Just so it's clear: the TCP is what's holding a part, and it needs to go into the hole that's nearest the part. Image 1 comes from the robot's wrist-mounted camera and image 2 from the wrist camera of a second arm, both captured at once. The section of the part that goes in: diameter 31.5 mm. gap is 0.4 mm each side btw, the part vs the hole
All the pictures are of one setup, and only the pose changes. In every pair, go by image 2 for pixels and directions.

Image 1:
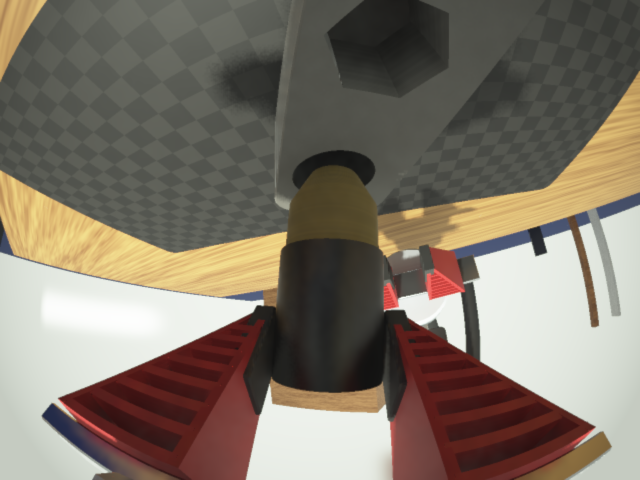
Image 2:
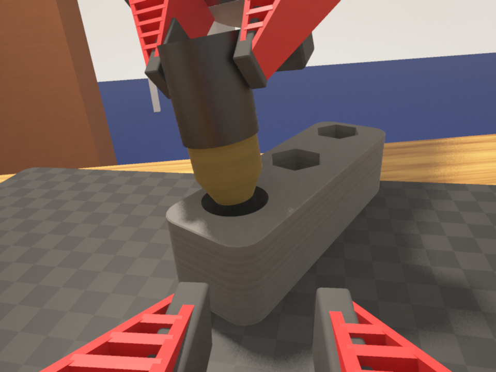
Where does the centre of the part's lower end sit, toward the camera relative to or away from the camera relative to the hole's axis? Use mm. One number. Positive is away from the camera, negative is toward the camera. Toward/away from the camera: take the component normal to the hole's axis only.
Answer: 0

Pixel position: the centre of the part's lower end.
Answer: [234, 196]

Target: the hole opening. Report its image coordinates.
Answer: [234, 198]

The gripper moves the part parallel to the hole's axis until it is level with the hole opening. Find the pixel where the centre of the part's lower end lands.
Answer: [234, 198]

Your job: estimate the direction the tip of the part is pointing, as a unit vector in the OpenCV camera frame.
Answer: [0.18, 0.90, 0.39]

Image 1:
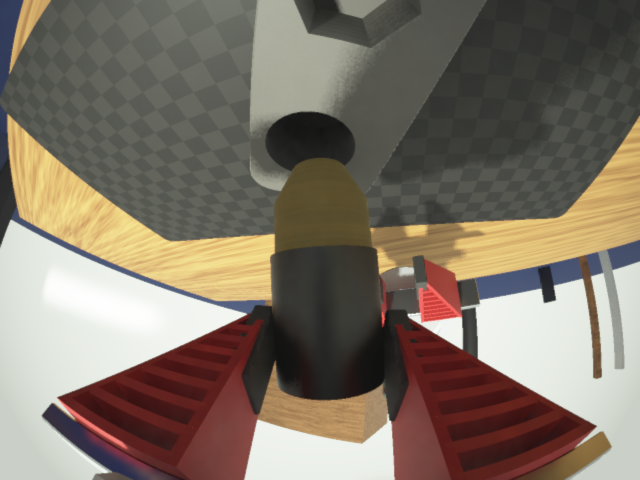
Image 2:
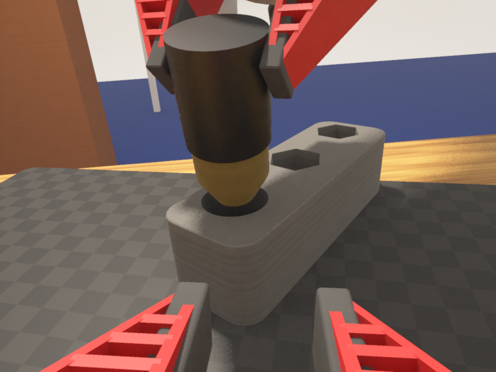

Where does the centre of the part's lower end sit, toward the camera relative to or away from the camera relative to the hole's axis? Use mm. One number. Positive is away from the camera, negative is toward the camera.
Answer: -6

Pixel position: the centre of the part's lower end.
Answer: [235, 192]

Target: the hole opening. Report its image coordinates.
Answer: [234, 198]

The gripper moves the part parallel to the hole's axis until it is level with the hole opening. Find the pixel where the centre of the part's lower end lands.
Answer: [236, 205]

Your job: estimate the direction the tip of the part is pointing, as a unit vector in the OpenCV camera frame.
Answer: [0.06, 0.75, 0.66]

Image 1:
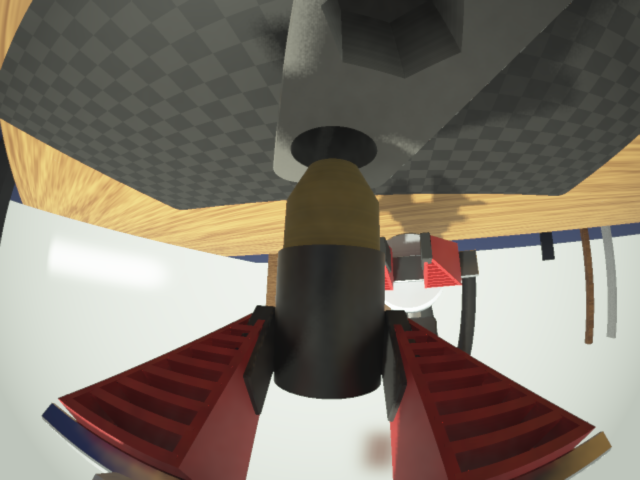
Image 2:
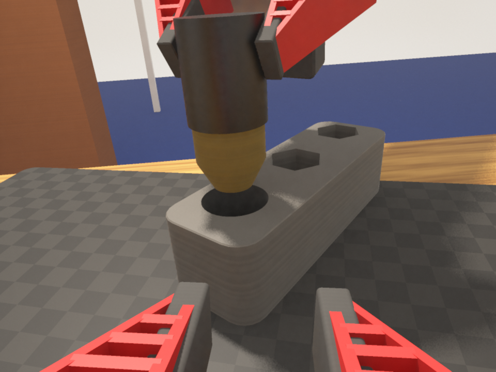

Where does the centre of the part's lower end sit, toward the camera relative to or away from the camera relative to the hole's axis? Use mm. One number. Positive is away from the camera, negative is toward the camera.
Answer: 0

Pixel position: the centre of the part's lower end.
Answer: [233, 183]

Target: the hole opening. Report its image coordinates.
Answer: [234, 198]

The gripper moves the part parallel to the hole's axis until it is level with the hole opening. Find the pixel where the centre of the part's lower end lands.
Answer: [234, 198]

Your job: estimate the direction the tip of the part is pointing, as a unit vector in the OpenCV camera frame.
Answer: [0.06, 0.89, 0.46]

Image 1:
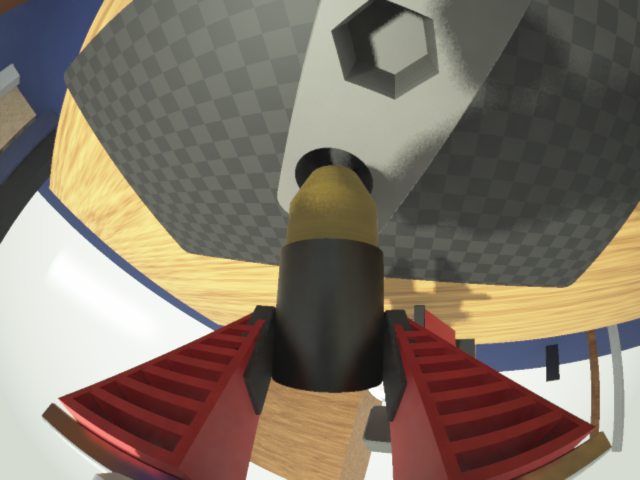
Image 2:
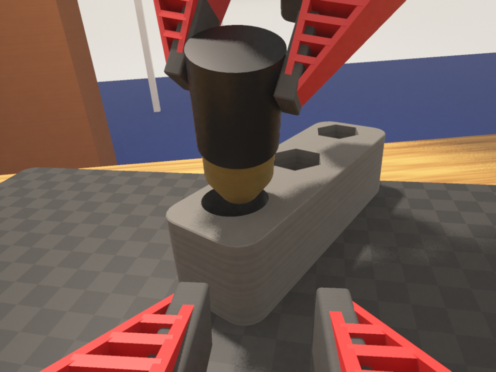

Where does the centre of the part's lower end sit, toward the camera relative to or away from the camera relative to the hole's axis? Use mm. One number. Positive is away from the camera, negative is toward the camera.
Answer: 3

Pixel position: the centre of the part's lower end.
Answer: [239, 189]

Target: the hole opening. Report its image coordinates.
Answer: [234, 198]

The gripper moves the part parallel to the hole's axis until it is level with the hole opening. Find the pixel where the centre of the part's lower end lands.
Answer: [239, 195]

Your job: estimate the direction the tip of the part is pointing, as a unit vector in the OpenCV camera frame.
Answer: [0.00, 0.68, 0.73]
